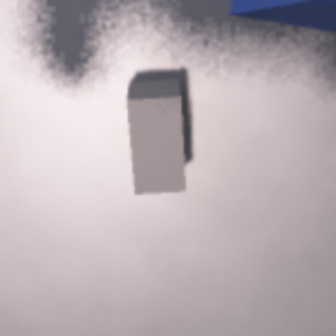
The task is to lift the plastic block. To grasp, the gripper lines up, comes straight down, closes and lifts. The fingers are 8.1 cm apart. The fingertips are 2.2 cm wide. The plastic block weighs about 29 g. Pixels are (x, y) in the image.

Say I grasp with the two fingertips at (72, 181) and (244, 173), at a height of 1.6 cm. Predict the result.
It's held firmly, and lifts cleanly.
